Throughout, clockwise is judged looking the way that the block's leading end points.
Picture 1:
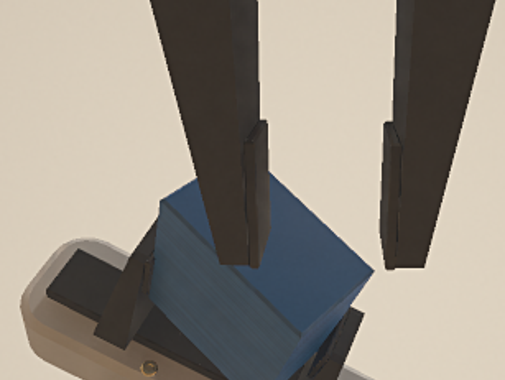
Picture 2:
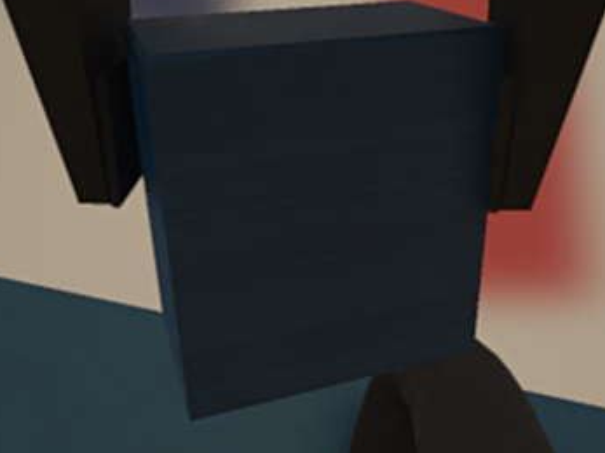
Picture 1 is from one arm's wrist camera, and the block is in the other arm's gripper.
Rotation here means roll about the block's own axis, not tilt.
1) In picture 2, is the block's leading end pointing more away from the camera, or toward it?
away

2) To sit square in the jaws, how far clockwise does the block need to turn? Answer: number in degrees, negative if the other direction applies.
20
